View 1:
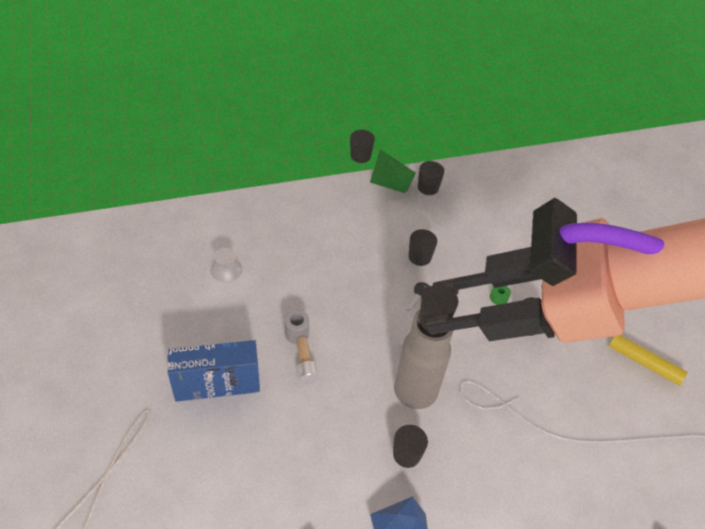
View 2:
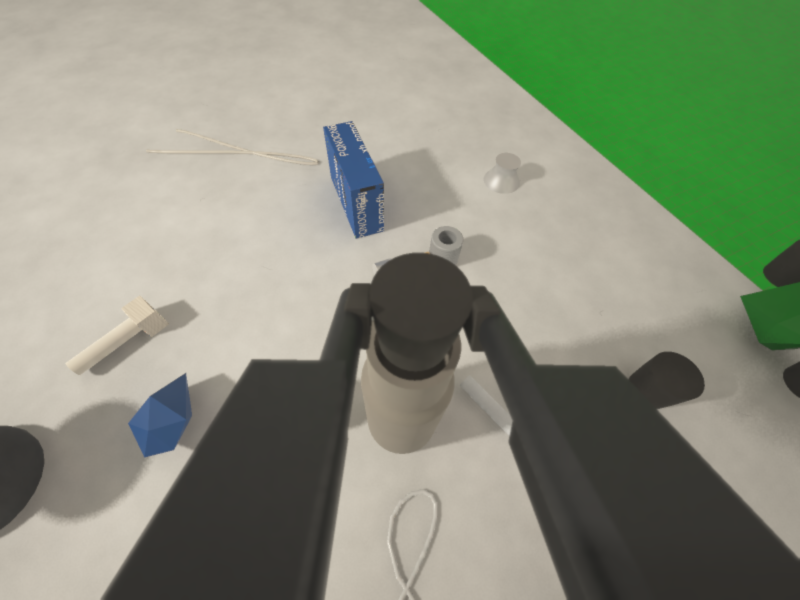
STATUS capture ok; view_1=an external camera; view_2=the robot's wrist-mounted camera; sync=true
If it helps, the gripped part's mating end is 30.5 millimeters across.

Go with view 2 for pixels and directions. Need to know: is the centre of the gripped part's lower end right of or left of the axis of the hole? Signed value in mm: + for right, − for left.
0.0
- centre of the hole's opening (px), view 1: (433, 323)
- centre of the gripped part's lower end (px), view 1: (434, 320)
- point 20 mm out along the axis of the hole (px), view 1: (437, 310)
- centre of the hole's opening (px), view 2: (413, 342)
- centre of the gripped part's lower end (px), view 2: (414, 337)
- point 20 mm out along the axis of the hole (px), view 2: (417, 318)
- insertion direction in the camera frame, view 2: [-0.02, 0.52, 0.85]
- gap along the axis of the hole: 5.1 mm
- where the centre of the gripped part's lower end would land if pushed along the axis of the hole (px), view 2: (413, 342)
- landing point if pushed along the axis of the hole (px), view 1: (433, 323)
